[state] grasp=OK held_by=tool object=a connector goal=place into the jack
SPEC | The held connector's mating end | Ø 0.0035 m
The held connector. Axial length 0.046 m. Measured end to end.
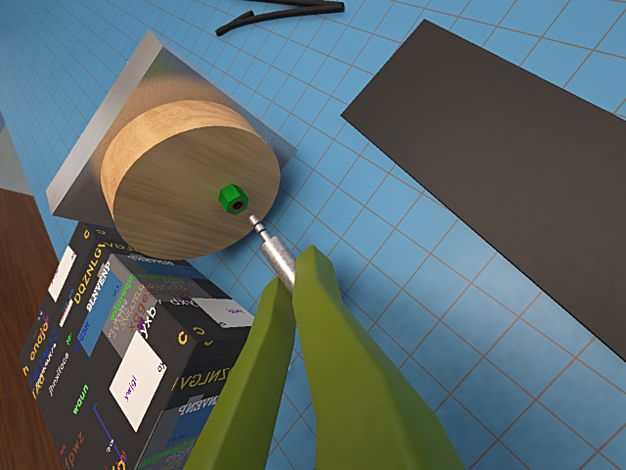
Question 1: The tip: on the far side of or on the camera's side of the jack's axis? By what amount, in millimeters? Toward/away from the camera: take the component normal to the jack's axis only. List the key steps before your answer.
Tip at (251, 216), jack at (237, 205)
Gap along the axis ≈ 5.6 mm
Pushed straight in, it lands at (245, 207)
Its miss has a component of 5.7 px away from the camera
Scale that way ≈ 1.66 px/mm
Offset = 5.7 / 1.66 = 3.4 mm
Final answer: far side, 3.4 mm
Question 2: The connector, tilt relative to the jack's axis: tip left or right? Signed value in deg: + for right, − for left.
-1
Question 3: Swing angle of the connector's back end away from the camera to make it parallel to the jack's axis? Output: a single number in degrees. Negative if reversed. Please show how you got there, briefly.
If it were straight, the connector would be seen about 52° from end-on
It's seen about 63° from end-on
Its back end leans 63 - 52 = 11° away from the camera, so its tip points towards the camera
Final answer: -11
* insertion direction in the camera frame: [-0.55, -0.68, 0.49]
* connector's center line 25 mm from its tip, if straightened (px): (283, 262)
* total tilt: 11°
